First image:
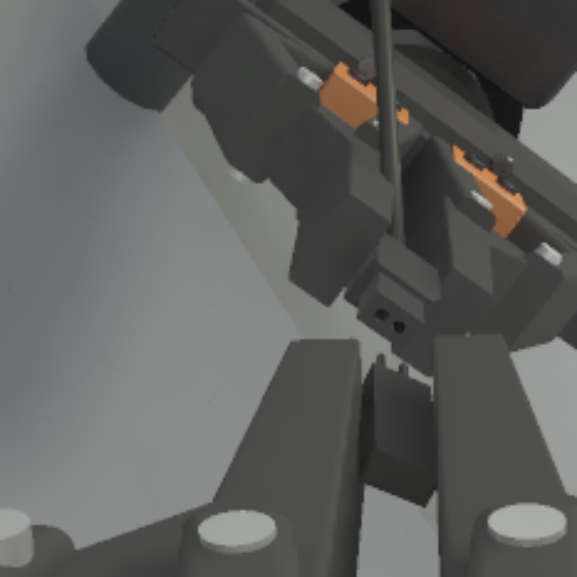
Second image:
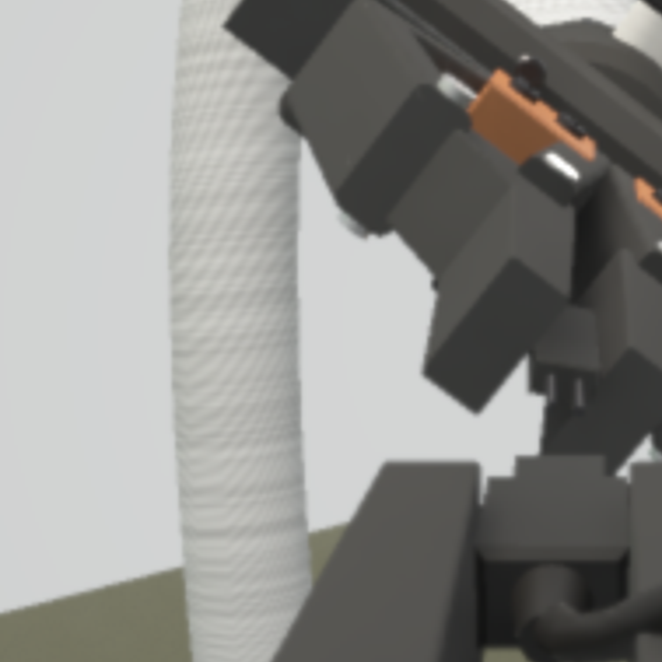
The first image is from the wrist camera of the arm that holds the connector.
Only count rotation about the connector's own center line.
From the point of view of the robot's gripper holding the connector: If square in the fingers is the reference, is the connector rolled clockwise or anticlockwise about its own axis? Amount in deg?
27° clockwise

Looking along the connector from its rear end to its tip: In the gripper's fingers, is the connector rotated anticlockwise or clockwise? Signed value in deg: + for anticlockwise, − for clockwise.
-27

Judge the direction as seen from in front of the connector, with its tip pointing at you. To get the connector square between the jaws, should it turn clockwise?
Yes
